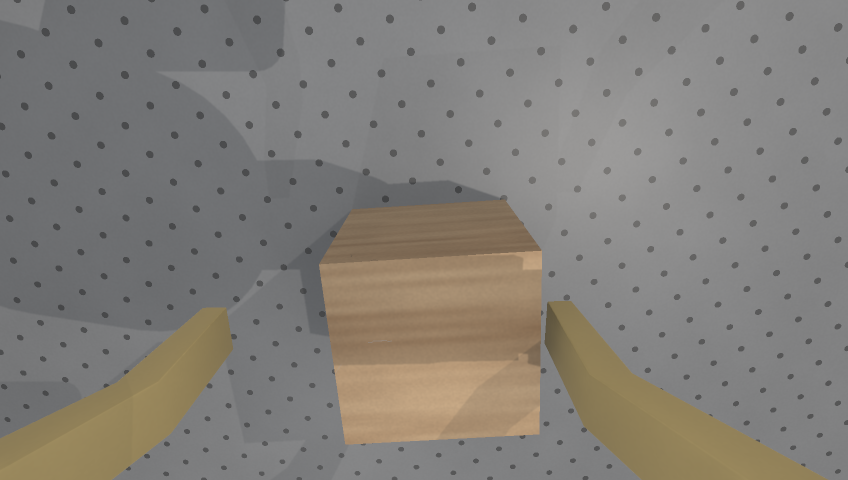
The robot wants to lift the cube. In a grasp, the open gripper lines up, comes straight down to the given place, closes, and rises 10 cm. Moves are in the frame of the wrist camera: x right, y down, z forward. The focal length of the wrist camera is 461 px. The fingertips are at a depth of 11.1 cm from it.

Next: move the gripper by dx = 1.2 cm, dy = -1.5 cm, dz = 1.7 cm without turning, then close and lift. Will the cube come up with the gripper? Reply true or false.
true

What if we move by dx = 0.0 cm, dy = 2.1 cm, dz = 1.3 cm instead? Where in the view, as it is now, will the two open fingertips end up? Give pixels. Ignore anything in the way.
(251, 397) and (535, 392)
